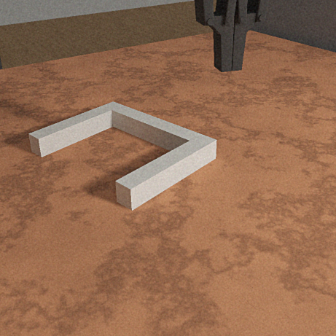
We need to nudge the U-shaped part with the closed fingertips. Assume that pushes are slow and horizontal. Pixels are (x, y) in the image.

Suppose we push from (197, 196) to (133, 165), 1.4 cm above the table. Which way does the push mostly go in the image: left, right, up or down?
left

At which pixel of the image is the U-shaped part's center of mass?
(132, 140)

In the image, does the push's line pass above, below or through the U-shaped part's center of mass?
Below it

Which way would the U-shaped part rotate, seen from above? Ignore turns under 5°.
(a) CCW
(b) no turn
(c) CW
c
